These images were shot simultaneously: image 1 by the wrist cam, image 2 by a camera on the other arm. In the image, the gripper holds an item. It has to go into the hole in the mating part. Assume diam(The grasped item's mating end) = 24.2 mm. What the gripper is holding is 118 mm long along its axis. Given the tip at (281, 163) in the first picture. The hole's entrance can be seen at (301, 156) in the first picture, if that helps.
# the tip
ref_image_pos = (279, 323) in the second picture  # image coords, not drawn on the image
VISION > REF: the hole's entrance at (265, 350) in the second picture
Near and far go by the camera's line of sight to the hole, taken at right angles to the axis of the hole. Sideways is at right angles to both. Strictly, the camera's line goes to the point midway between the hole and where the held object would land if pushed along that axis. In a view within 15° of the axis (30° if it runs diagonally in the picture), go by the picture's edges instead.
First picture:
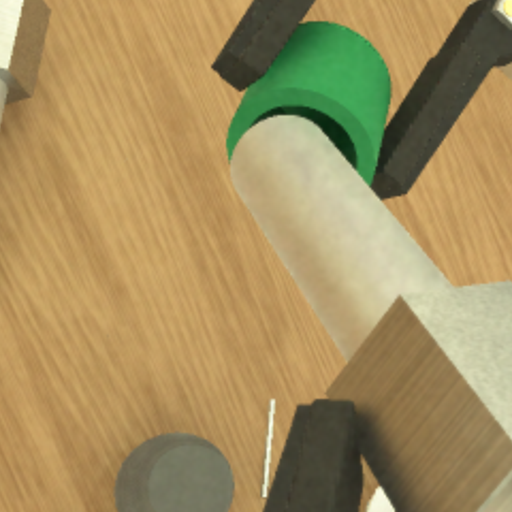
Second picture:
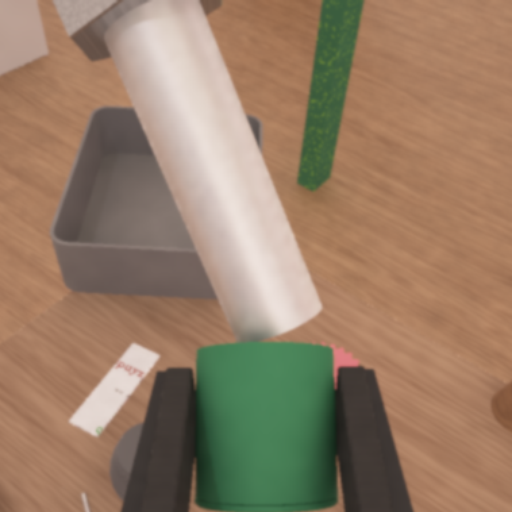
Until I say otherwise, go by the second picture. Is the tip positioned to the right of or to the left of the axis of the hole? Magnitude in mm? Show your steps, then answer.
Tip at (279, 323), hole at (265, 350)
Gap along the axis ≈ 7.3 mm
Pushed straight in, it lands at (279, 350)
Its miss has a component of 14.5 px to the right
Scale that way ≈ 3.85 px/mm
Offset = 14.5 / 3.85 = 3.8 mm
So: Right, 3.8 mm
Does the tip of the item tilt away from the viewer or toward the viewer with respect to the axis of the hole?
Away
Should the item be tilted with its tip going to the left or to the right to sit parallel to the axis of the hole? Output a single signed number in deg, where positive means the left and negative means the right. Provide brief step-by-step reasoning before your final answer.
Tip at (279, 323)
50 mm back along its center line: (201, 139)
If it were straight, that would be at (276, 145)
The difference has a component of 70.8 px to the left
At about 3.83 px/mm, that's 70.8 / 3.83 = 18.5 mm
Its back end leans asin(18.5 / 50) = 22° that way, so its tip points to the right
So: 22
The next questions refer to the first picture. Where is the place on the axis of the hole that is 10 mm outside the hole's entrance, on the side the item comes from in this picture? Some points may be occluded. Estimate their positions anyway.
(293, 179)
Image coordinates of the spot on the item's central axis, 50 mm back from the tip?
(368, 281)
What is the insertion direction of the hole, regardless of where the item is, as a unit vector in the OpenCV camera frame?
[0.04, -0.66, 0.75]
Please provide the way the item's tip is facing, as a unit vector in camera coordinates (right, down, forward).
[-0.48, -0.59, 0.65]
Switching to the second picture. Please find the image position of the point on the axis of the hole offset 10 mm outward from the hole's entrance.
(264, 312)
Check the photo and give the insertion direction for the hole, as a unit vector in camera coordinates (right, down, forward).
[0.01, 0.99, -0.17]
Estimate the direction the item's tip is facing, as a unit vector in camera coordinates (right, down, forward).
[0.39, 0.90, 0.19]
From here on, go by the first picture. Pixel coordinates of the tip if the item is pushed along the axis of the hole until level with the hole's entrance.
(287, 147)
